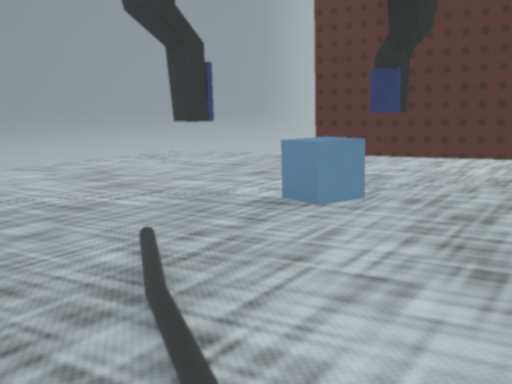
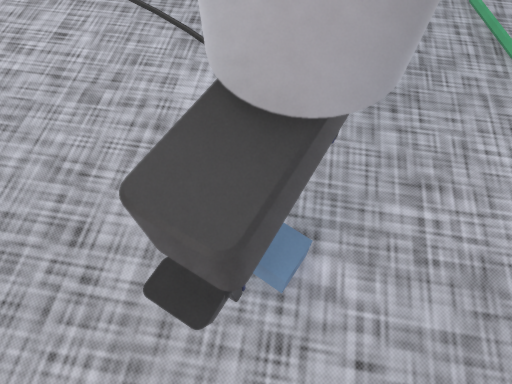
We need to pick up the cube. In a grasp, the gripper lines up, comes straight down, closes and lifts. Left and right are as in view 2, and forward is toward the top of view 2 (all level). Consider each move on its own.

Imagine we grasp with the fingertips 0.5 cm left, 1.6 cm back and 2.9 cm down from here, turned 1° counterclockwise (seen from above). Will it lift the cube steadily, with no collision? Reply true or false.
true

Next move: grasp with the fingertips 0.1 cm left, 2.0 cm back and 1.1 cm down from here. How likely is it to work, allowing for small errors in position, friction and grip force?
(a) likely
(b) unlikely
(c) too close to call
c

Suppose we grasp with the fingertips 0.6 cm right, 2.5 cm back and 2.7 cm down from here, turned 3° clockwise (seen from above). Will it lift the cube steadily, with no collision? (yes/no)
yes

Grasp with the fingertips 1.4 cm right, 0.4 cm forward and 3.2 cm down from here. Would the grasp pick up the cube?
Yes

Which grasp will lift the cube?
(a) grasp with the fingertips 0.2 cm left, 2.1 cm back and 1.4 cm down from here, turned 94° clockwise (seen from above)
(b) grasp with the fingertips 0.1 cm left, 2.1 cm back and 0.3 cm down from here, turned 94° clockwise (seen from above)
(a)

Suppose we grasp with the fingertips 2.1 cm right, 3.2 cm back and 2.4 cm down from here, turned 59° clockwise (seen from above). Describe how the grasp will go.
A finger catches its edge, and pushes it aside.

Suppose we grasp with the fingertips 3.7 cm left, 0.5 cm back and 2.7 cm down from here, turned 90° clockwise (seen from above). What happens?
A finger hits the cube on the way in.

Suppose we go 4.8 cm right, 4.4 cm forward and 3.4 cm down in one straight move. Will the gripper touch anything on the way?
Yes

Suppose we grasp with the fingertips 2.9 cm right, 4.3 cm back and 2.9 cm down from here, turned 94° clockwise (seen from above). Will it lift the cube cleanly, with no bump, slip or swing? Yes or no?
No
